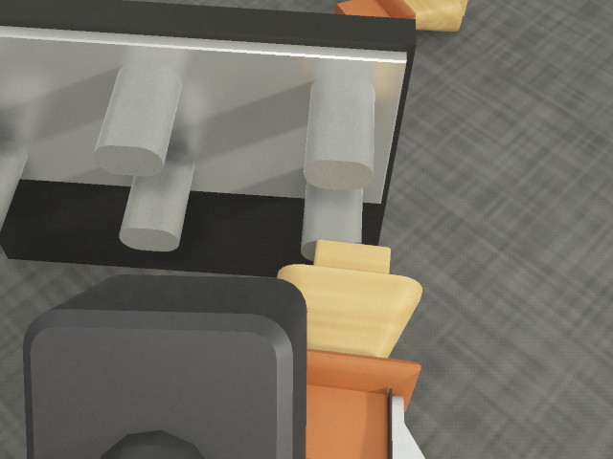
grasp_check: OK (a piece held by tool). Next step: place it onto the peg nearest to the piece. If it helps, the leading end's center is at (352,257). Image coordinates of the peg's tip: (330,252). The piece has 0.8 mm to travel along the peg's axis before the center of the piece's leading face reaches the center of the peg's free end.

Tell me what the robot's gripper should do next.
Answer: Tilt the piece's tail end 3° right, pivoting on its leading end. Shift the piece 7.1 mm left and 0.9 mm to the near side. Then push it straight on.
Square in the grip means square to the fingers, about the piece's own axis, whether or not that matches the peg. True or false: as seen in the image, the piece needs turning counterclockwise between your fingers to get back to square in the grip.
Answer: True
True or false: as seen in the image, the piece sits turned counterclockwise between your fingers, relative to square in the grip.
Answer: False
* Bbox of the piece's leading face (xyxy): [315, 238, 391, 274]
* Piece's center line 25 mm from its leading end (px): (345,323)
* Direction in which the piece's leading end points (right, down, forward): [0.12, -0.81, 0.57]
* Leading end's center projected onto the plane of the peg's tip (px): (352,255)
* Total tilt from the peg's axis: 3°
